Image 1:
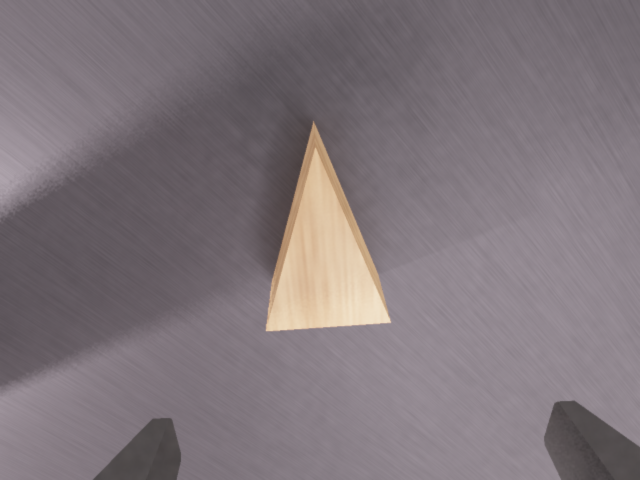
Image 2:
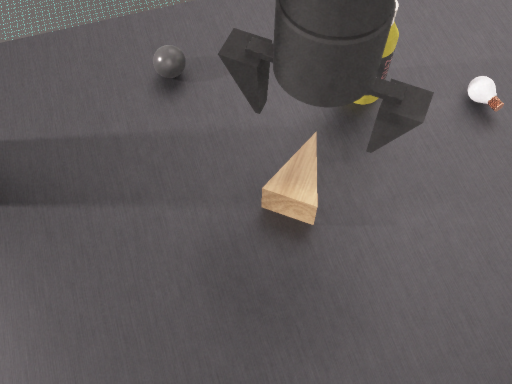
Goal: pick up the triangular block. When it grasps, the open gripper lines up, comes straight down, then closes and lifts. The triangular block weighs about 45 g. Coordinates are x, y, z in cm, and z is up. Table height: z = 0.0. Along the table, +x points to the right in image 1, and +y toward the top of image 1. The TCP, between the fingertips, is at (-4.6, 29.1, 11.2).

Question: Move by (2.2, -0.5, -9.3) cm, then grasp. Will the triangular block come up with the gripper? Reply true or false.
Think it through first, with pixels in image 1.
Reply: Open fingertips: (284, 258) and (493, 250)
Their height above the table: 1.9 cm
Way in: a finger hits the triangular block at (278, 294).
Answer: false

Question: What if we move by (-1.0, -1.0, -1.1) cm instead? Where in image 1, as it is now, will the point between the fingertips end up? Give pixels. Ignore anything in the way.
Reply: (319, 421)
